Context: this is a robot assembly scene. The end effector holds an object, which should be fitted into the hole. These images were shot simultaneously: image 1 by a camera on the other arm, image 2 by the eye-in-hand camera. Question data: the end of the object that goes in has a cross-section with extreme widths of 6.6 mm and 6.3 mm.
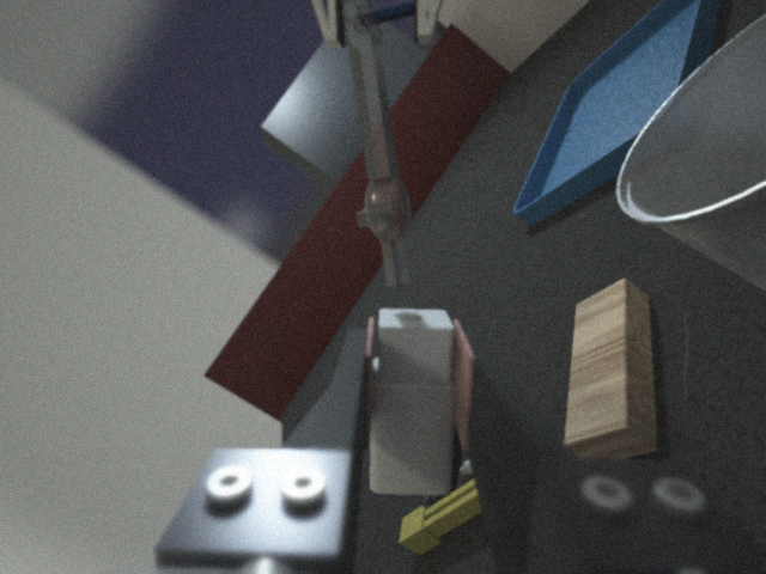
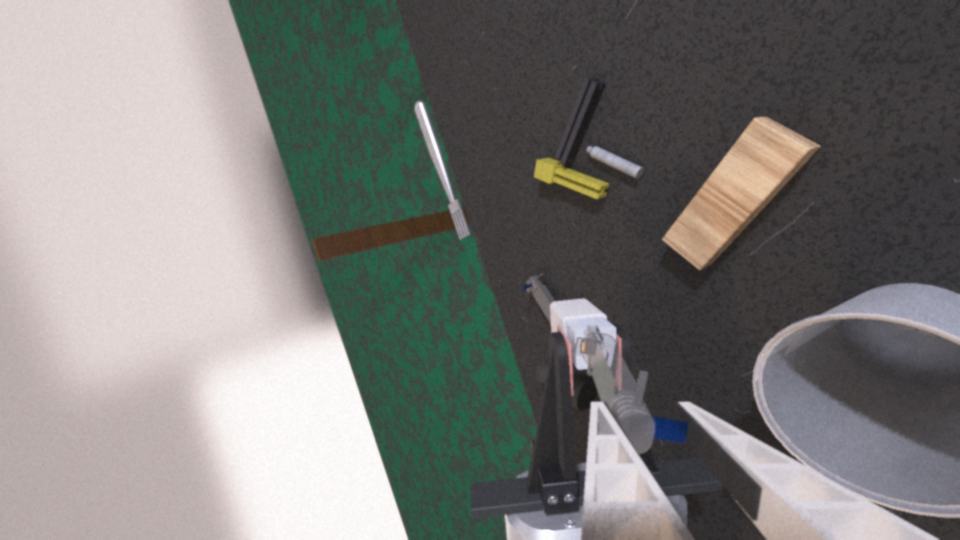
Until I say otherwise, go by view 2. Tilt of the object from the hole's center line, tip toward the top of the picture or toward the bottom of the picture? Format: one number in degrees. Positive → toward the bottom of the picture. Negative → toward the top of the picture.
-1

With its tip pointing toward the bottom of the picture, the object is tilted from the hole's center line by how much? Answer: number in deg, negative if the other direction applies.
-1

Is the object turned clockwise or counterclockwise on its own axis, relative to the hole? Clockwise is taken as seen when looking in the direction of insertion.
Clockwise

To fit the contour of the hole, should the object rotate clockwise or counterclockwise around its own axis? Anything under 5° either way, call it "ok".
Counterclockwise

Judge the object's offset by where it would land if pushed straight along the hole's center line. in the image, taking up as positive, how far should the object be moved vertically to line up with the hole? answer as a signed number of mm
-10.7 mm

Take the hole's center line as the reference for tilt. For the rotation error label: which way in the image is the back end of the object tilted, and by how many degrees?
Left, 10°

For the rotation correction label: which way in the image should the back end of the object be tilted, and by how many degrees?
Right, 10°

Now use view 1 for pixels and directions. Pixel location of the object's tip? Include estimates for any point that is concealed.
x=399, y=285

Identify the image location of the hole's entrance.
x=414, y=317

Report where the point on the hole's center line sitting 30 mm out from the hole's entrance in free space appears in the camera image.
x=418, y=203

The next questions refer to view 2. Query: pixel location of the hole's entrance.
x=596, y=348

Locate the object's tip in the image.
x=591, y=330

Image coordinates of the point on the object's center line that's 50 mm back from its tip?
x=614, y=385

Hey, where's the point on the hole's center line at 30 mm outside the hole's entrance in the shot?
x=622, y=377

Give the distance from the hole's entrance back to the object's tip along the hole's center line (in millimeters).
6.6 mm

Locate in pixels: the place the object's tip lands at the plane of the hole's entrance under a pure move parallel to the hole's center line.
x=586, y=325

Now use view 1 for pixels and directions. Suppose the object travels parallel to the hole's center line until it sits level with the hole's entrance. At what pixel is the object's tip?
x=398, y=307
